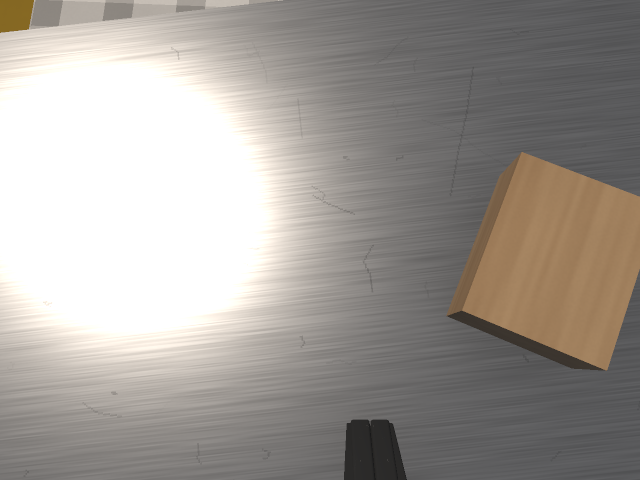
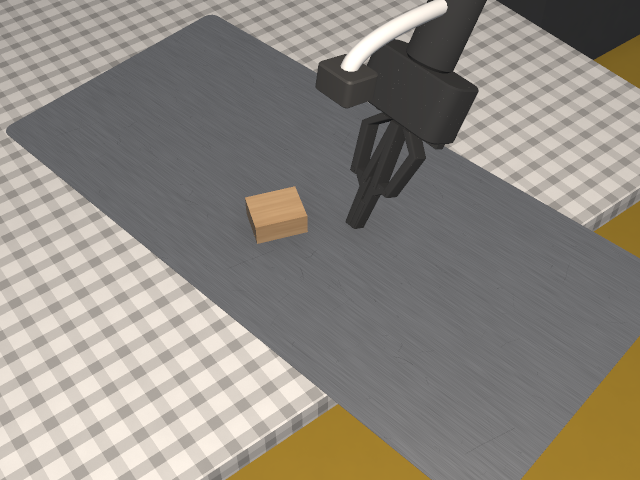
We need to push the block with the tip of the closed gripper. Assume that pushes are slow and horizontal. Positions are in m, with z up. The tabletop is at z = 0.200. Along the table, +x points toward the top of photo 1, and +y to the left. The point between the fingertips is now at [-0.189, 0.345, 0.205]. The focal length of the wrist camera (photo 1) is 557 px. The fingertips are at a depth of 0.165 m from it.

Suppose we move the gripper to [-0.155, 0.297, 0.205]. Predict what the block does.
It slides, and turns counterclockwise by about 10° (seen from above).

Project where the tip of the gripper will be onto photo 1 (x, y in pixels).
[525, 326]

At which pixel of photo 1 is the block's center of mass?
[547, 263]
